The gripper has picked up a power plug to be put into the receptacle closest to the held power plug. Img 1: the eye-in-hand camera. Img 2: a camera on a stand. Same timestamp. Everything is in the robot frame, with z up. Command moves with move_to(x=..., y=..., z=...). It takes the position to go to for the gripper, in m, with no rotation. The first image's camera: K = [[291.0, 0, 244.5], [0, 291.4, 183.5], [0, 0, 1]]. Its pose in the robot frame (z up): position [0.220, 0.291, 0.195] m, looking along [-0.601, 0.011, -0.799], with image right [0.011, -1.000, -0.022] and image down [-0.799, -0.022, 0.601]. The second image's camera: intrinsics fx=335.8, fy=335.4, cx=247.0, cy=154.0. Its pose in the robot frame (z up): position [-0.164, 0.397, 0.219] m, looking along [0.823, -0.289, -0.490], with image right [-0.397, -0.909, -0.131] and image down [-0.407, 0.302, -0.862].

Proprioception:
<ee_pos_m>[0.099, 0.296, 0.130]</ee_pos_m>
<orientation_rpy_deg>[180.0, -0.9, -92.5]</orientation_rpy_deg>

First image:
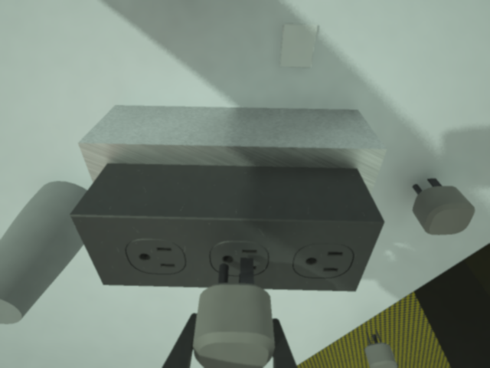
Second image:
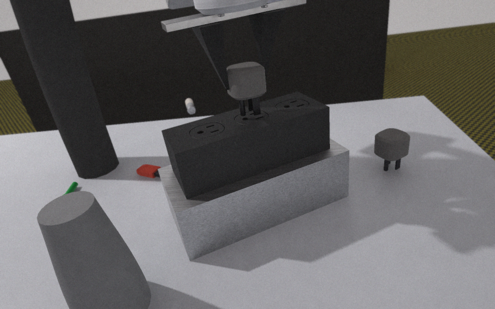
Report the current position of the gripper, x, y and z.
[0.099, 0.296, 0.130]
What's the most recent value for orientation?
[180.0, -0.9, -92.5]
